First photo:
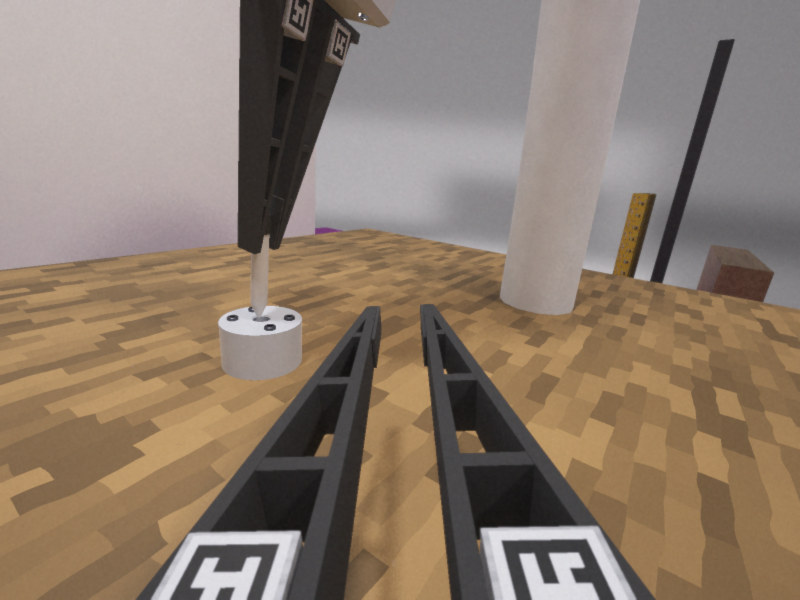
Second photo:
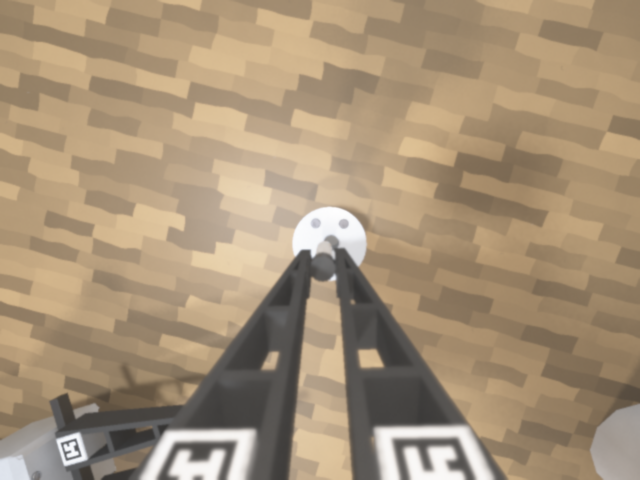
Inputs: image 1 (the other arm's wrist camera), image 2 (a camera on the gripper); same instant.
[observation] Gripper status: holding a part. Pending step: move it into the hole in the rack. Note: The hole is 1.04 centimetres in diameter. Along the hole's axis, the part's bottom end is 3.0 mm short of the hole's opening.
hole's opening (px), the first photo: (261, 318)
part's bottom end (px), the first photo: (258, 316)
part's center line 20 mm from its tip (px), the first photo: (259, 285)
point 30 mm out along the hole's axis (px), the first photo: (260, 272)
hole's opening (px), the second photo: (331, 243)
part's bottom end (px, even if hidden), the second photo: (324, 246)
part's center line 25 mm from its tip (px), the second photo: (323, 253)
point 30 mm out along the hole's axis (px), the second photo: (330, 249)
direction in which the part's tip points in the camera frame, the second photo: [0.03, -0.15, 0.99]
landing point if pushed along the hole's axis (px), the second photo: (324, 245)
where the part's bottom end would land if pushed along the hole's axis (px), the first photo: (258, 321)
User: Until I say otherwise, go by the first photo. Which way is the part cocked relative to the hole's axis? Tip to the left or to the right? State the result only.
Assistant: left
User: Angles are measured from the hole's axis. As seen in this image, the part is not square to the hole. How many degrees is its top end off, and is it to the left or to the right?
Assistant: 3 degrees, to the right
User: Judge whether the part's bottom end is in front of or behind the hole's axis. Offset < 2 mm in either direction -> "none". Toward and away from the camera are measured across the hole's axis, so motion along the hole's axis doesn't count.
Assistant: in front
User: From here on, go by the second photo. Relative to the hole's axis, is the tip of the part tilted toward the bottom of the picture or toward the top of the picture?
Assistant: up
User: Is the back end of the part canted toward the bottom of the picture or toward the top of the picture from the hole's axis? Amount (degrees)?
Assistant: 2° down
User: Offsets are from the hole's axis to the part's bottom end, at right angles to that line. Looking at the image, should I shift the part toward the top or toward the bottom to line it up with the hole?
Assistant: Shift it toward the top of the image.
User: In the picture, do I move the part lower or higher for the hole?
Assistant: Move it higher in the picture.
